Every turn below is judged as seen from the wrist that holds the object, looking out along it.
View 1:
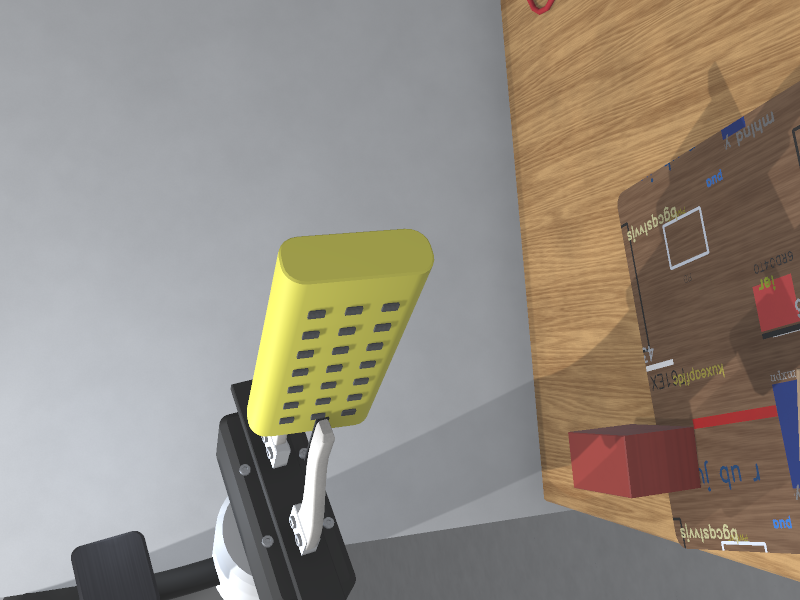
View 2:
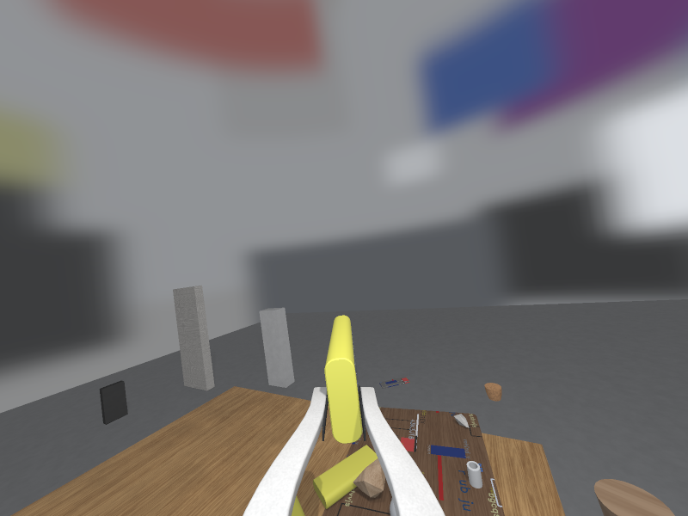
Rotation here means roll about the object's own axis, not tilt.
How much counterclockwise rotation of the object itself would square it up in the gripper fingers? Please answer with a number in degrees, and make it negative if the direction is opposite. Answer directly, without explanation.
-7
